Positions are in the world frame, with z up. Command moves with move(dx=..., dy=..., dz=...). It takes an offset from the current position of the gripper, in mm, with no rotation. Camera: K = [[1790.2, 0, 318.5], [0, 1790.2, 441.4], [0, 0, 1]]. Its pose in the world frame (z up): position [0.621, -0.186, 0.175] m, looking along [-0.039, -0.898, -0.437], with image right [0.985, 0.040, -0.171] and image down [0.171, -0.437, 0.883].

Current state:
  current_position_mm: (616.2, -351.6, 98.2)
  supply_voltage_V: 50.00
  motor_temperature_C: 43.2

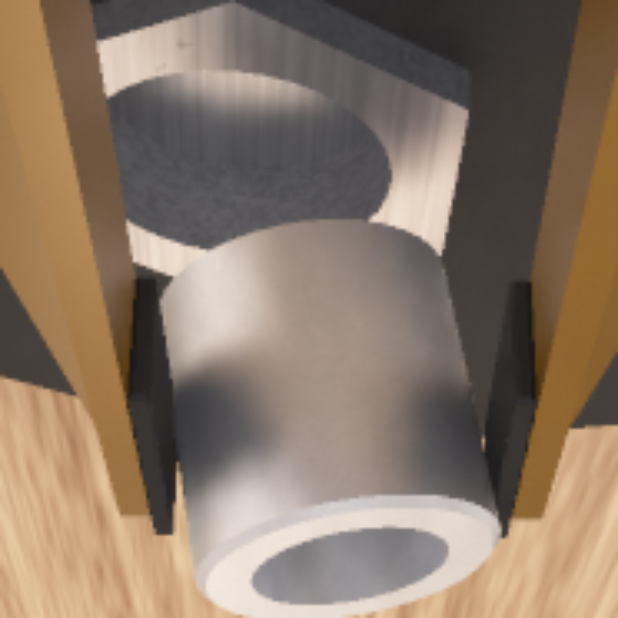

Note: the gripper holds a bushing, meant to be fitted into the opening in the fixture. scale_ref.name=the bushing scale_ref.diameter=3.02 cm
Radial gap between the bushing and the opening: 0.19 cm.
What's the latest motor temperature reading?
43.2 C
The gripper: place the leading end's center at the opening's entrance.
move(dx=-9.9, dy=1.1, dz=-13.7)
